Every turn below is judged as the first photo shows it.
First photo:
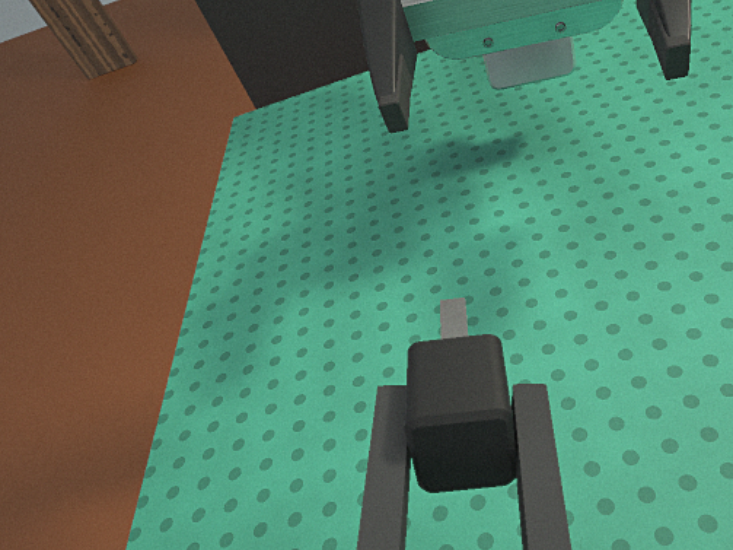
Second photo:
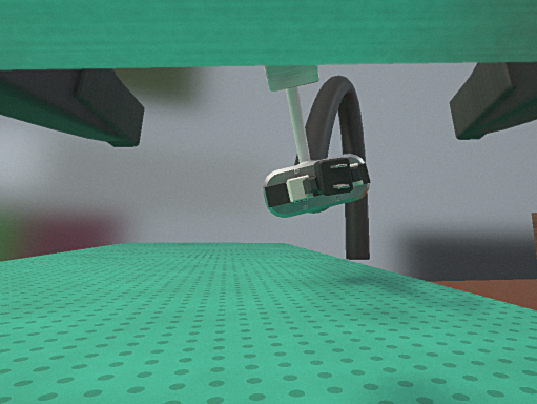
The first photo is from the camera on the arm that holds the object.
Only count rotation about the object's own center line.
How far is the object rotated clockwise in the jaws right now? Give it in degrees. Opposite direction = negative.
-6
